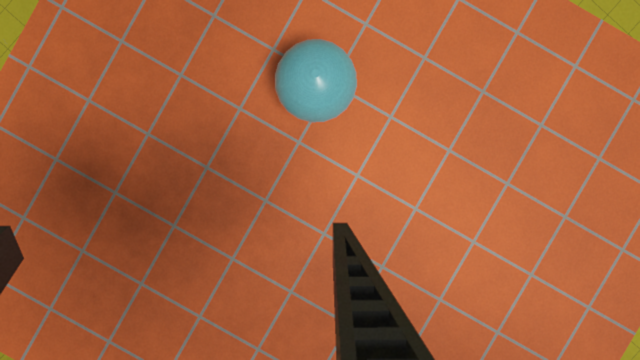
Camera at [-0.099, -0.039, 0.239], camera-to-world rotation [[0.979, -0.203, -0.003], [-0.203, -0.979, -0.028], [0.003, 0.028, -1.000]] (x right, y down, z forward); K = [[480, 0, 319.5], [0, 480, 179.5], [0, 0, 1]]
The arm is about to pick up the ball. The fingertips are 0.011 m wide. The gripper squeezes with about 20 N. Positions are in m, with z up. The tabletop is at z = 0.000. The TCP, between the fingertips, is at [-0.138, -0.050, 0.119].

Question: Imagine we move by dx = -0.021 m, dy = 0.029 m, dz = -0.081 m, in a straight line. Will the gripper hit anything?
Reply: No.

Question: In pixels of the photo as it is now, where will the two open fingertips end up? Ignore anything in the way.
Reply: [74, 154] and [263, 153]

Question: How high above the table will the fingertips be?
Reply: 0.038 m

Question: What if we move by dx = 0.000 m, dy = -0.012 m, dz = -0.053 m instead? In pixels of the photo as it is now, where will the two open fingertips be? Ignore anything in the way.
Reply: [116, 251] and [334, 249]

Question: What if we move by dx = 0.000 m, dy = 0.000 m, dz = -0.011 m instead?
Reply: [41, 236] and [331, 233]

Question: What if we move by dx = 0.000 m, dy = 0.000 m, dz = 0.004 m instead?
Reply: [7, 244] and [332, 241]

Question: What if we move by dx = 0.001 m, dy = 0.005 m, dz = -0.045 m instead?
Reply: [97, 207] and [327, 205]
